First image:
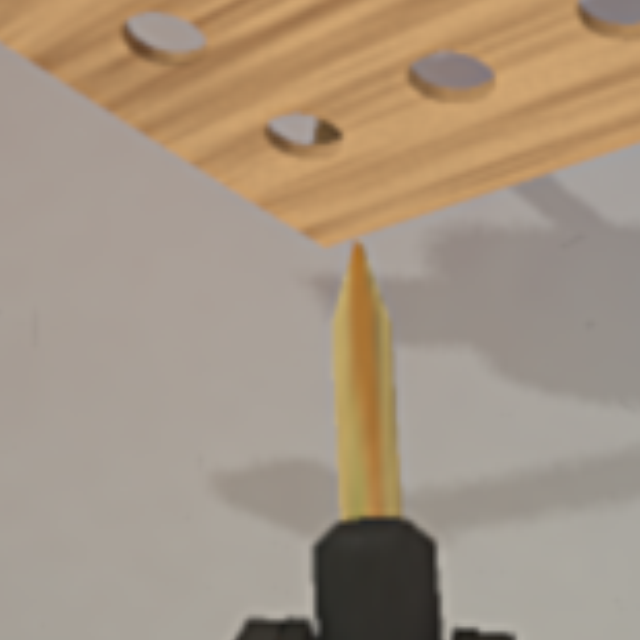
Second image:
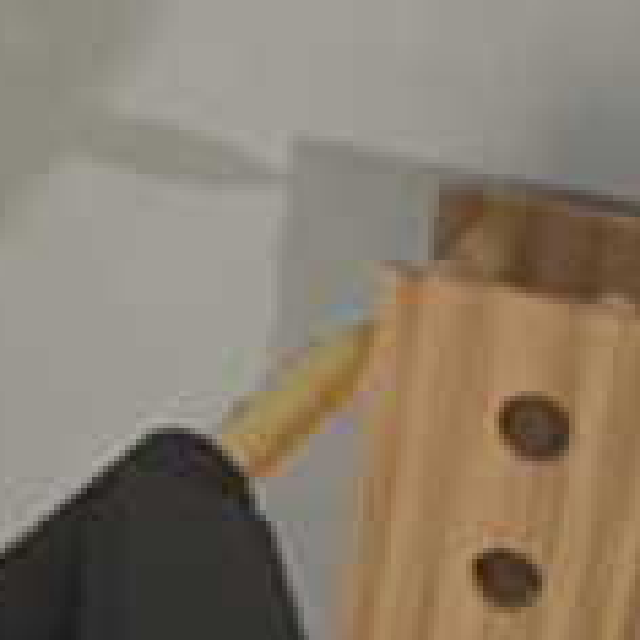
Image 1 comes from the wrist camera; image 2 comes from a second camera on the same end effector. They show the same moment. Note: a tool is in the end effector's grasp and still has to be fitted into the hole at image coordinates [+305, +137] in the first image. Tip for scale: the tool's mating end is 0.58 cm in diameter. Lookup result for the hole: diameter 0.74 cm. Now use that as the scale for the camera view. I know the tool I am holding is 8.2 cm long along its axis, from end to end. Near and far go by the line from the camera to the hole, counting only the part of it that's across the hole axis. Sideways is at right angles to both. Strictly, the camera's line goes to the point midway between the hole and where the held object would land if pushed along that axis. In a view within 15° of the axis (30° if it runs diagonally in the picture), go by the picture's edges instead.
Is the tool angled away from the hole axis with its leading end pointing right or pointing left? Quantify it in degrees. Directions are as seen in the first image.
9.7° left

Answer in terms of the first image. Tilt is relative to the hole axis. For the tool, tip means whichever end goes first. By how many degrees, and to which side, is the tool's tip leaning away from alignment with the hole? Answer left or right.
9.7 degrees, left

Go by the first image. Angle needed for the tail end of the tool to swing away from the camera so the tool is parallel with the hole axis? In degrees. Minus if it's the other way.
-3.7

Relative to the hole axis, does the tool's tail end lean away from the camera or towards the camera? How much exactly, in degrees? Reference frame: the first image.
3.7° away

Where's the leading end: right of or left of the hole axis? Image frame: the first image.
right

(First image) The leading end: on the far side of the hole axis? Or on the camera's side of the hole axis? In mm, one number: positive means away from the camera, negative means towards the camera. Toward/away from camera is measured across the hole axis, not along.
15.9

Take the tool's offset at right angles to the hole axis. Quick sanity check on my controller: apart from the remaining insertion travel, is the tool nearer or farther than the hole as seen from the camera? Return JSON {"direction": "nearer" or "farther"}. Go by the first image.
{"direction": "farther"}
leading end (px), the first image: x=358, y=242
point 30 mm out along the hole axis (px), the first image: x=252, y=455
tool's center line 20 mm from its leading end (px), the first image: x=367, y=439
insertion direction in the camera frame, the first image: [0.04, -0.86, 0.51]
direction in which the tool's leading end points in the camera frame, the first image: [-0.11, -0.90, 0.41]
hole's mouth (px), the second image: x=533, y=429
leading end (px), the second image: x=375, y=324
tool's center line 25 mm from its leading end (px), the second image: x=228, y=459
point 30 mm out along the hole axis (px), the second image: x=441, y=612
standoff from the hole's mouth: 1.1 mm
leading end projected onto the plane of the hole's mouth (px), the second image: x=379, y=319
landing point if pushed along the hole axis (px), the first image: x=359, y=233

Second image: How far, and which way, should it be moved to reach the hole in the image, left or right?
17.0 mm right

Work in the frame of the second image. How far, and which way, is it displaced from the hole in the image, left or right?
17.0 mm left
